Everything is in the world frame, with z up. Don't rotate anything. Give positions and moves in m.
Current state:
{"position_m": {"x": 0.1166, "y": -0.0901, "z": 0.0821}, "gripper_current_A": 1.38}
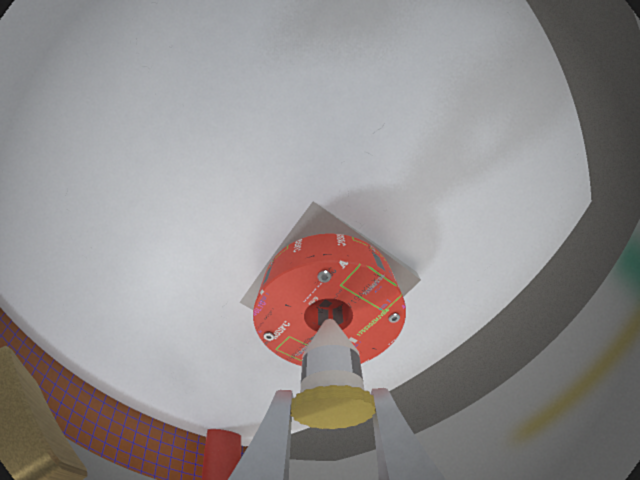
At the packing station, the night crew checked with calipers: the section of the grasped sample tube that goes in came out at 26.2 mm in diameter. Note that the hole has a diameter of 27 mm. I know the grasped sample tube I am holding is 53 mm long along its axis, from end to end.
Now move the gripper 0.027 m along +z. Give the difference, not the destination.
{"x": 0.0000, "y": 0.0000, "z": 0.0270}
